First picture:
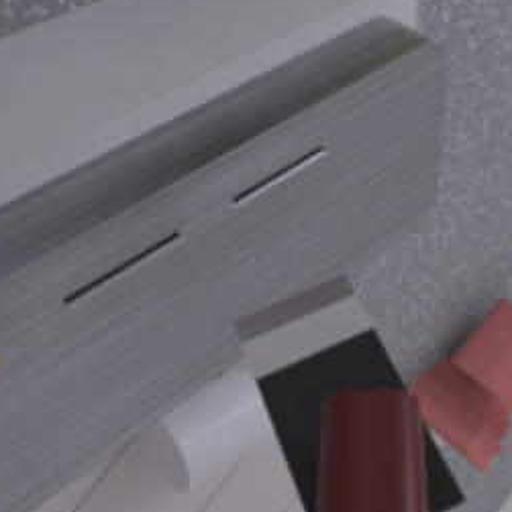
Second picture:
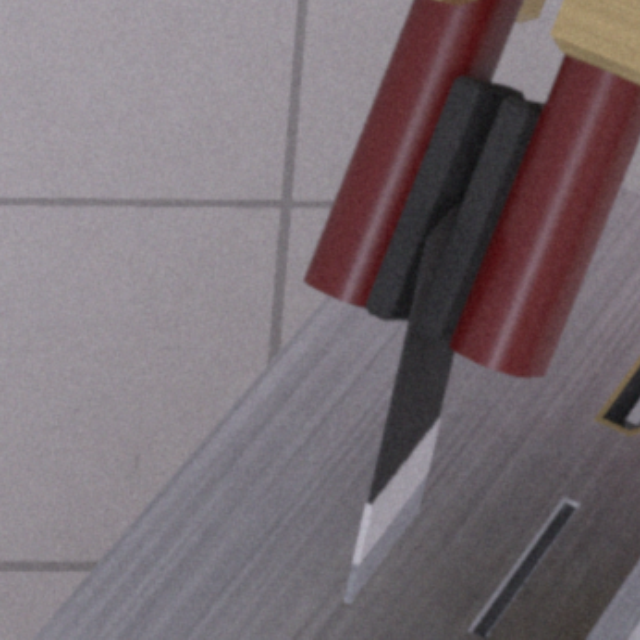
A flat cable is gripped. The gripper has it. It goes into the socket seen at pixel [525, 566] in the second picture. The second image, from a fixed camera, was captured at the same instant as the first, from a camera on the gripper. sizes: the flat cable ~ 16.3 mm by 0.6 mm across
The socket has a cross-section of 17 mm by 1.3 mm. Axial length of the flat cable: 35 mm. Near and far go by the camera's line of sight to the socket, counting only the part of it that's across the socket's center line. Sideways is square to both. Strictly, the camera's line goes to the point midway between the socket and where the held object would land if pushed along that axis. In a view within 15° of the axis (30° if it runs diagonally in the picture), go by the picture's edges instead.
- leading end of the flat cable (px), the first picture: (290, 298)
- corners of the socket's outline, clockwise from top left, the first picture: (64, 300), (179, 231), (181, 238), (67, 306)
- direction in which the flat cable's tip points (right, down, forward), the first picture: [-0.40, -0.67, 0.63]

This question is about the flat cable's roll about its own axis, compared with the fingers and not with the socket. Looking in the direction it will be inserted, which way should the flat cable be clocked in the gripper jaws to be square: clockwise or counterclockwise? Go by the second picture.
Clockwise

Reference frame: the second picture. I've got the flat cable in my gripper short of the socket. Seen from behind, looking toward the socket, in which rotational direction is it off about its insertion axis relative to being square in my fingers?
Counter-clockwise

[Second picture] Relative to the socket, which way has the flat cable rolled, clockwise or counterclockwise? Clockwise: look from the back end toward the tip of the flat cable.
counterclockwise

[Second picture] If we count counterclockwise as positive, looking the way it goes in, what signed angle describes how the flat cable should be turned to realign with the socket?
-9°
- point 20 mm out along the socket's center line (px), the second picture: (529, 430)
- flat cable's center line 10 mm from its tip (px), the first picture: (315, 354)
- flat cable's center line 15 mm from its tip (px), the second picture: (416, 408)
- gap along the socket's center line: 14.9 mm
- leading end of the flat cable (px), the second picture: (382, 554)

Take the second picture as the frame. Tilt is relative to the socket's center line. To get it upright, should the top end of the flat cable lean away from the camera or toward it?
toward

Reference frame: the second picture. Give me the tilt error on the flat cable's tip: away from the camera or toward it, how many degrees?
Toward the camera, 19°
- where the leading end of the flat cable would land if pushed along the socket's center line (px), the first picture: (223, 242)
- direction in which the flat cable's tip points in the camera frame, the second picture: [-0.24, 0.88, 0.42]
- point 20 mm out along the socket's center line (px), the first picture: (219, 357)
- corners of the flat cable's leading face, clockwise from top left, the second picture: (412, 508), (418, 510), (350, 603), (344, 601)

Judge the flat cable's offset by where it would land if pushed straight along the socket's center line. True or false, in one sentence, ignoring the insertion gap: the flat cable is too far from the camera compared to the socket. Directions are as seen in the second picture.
False, it is not too far from the camera.
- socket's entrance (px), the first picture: (125, 267)

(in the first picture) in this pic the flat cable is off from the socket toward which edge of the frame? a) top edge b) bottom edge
a

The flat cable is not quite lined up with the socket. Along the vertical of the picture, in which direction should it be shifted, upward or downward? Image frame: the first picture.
Downward
